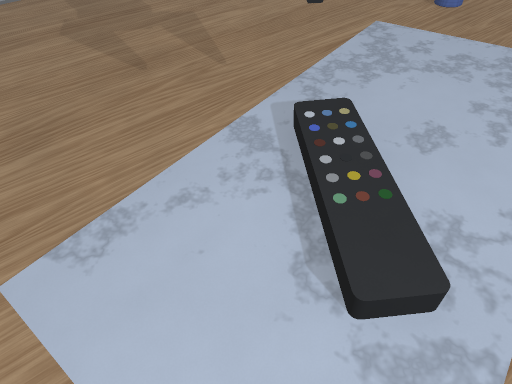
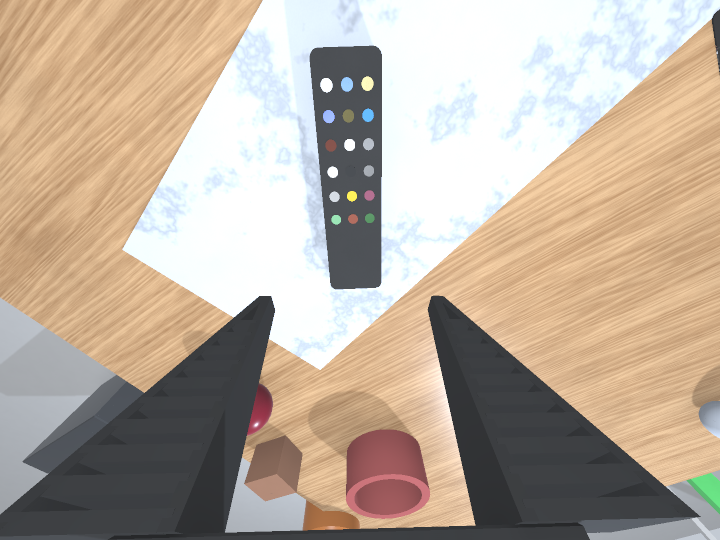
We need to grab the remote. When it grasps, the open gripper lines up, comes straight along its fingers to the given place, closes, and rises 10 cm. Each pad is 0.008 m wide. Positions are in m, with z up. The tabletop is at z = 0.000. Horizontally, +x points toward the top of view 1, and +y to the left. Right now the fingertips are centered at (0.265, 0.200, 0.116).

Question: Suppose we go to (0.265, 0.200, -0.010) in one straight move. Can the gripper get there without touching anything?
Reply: No
